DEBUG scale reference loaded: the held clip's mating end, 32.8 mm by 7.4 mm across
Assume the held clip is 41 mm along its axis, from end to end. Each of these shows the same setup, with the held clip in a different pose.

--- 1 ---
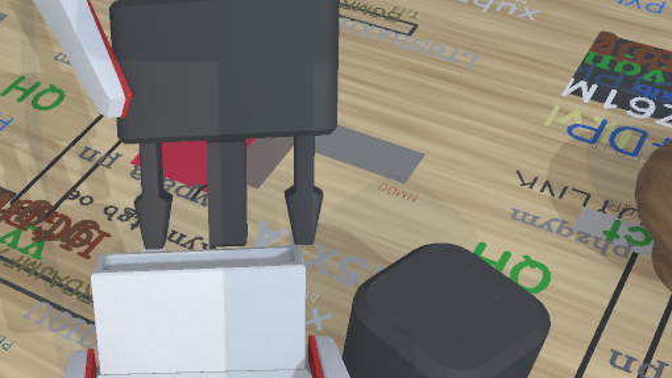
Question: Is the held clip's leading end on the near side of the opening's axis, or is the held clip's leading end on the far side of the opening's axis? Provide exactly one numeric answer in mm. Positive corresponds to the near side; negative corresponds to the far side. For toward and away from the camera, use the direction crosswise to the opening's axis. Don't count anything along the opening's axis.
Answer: -3.2
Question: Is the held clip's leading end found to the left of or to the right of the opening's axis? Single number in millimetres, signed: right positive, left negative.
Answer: 5.6
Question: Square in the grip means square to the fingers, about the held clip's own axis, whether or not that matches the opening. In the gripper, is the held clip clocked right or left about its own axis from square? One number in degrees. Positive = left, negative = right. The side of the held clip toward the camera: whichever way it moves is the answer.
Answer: 30
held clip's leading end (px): [228, 242]
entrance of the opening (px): [197, 259]
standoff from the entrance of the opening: 1.8 mm

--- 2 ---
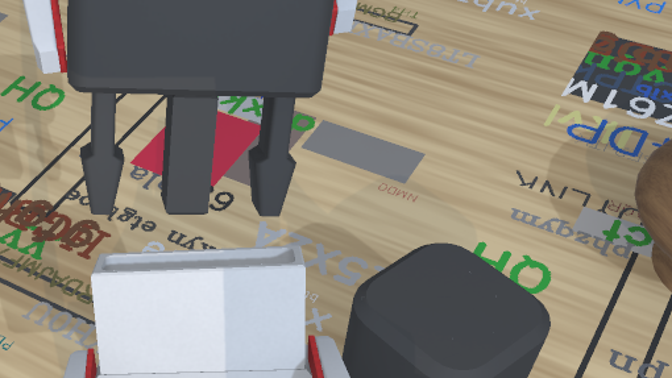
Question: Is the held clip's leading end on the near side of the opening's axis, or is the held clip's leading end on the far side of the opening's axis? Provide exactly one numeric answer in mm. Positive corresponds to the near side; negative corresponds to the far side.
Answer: 13.2
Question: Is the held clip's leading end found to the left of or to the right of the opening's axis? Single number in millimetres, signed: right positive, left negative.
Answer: -1.9
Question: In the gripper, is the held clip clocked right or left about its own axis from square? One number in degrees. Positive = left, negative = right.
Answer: 1
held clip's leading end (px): [183, 207]
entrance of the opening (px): [197, 259]
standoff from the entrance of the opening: 13.2 mm

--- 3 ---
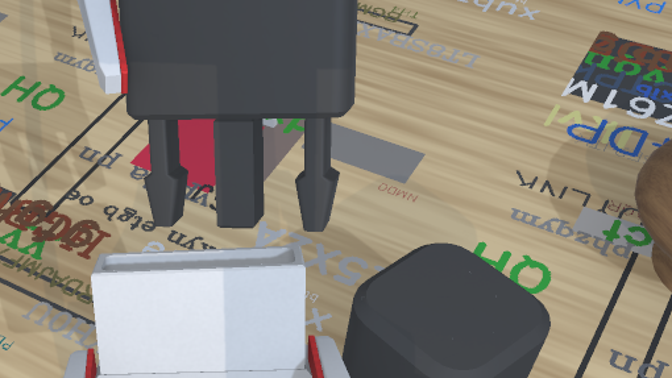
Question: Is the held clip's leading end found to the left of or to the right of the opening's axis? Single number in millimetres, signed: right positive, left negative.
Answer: 7.8
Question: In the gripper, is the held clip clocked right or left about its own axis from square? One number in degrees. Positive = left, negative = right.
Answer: 26
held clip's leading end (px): [240, 222]
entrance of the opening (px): [197, 259]
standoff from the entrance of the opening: 6.1 mm

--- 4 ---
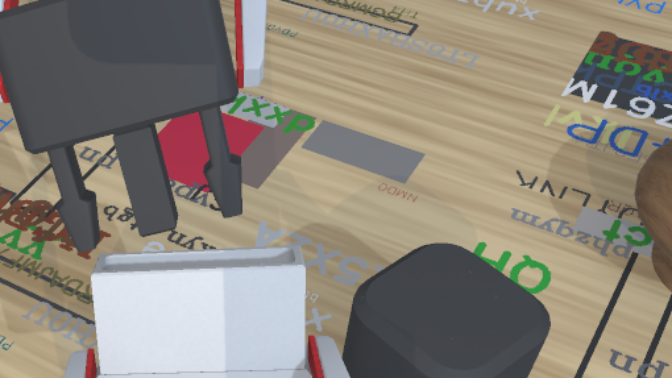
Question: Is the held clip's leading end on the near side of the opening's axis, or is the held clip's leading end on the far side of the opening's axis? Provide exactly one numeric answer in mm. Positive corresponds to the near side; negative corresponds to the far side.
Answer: -2.0
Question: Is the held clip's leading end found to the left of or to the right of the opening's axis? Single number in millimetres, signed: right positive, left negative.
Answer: -6.3
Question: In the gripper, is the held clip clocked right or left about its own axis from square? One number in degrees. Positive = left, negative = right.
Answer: 0
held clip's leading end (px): [160, 228]
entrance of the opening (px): [197, 259]
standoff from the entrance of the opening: 5.5 mm
